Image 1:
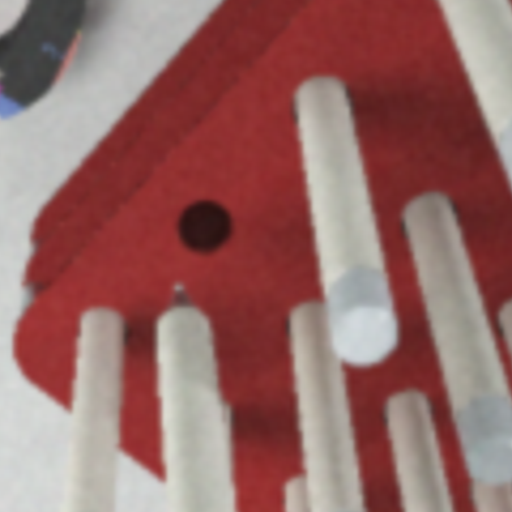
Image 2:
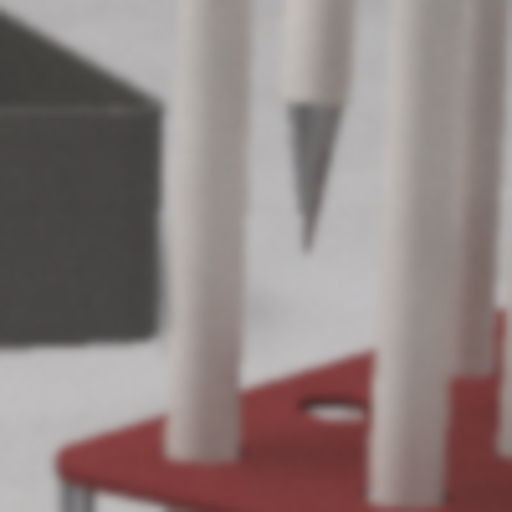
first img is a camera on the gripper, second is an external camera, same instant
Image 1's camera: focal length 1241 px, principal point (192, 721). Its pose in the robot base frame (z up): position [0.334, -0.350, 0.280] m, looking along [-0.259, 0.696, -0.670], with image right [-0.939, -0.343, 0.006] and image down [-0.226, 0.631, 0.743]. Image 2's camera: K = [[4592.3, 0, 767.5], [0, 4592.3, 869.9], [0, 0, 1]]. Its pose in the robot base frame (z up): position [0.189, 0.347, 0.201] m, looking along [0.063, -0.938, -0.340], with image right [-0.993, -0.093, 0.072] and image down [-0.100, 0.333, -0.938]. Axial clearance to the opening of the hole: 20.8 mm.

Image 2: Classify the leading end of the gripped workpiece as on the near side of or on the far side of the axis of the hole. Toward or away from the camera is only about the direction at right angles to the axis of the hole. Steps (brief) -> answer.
Image 2: leading end at (305, 254), hole at (337, 406)
Image 1: leading end at (178, 285), hole at (205, 228)
Let g be the gap along the axis, d the offset away from image 2's camera, and s the offset to the right in image 2
s ≈ -4.9 mm
In image 2 it looks 19.7 mm out along the axis: 0.97 g + 0.25 d = 19.7
In image 1 it looks 9.7 mm out along the axis: 0.44 g - 0.88 d + 0.19 s = 9.7
Solving: g = 20.7 mm, d = -1.7 mm
Final answer: near side
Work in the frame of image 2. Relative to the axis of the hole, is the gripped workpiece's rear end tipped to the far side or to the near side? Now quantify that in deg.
far side, 7 degrees
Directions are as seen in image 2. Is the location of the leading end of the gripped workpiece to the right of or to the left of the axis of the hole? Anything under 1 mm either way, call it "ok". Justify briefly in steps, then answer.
Leading end at (305, 254), hole at (337, 406)
Gap along the axis ≈ 20.8 mm
Pushed straight in, it lands at (300, 408)
Its miss has a component of 36.9 px left
Scale that way ≈ 7.55 px/mm
Offset = 36.9 / 7.55 = 4.9 mm
Final answer: left
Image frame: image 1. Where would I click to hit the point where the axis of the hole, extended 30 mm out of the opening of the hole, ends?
(207, 307)
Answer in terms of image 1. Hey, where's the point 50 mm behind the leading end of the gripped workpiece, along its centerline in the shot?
(192, 415)
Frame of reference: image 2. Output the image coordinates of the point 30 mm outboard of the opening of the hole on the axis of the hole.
(346, 184)
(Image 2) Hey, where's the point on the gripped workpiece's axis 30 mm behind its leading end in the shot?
(320, 23)
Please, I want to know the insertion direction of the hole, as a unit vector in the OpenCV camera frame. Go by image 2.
[-0.07, 0.94, 0.34]
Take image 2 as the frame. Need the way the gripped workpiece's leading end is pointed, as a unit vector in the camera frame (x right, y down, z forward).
[-0.09, 0.97, 0.23]
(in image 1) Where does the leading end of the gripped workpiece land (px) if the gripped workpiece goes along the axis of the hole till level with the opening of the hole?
(178, 231)
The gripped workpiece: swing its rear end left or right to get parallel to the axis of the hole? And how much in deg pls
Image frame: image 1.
left, 3 degrees
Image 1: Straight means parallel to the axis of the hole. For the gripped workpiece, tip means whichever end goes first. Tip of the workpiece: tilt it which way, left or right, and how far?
3° to the right
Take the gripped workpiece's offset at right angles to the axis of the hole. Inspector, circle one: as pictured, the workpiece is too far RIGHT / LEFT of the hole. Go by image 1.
Left
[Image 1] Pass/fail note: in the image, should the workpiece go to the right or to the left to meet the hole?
To the right
